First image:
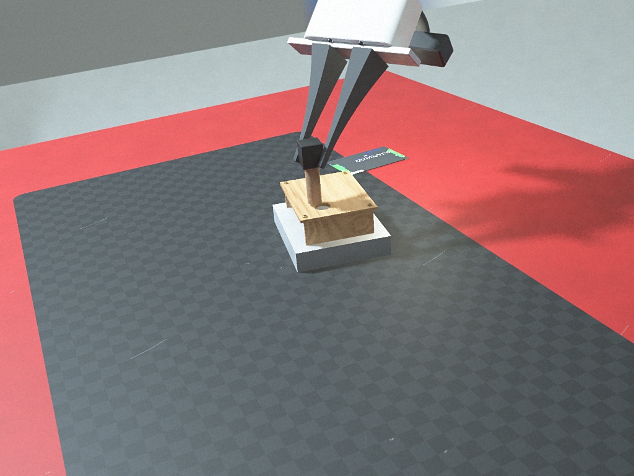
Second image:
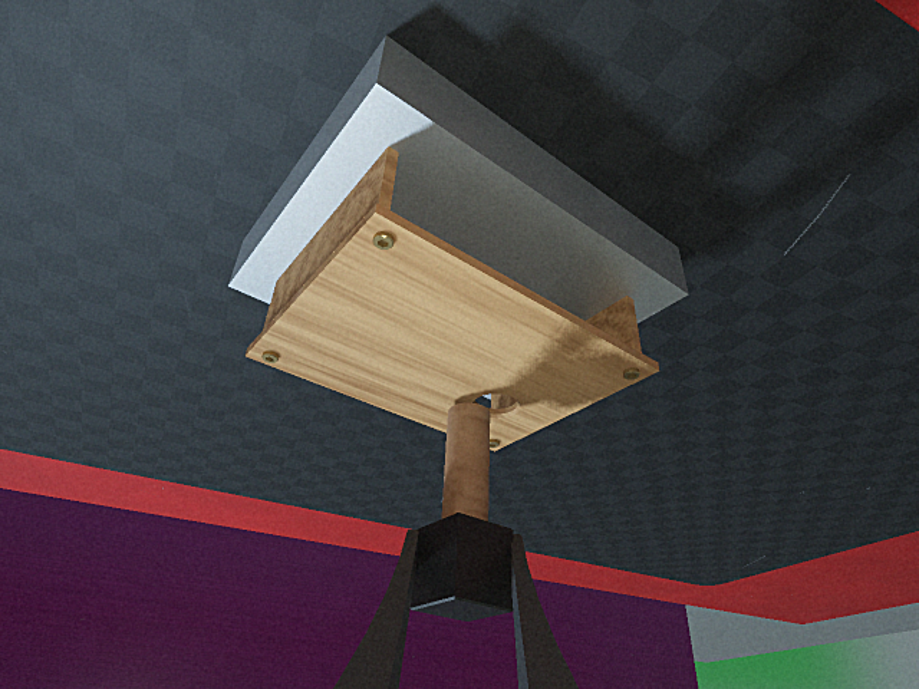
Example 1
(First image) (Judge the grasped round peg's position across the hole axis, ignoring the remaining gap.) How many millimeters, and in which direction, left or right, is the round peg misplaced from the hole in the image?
6.6 mm, left
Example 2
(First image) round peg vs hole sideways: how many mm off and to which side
6.6 mm, left
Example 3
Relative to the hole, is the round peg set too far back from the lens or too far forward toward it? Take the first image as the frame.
Too far back from the lens, 5.4 mm.
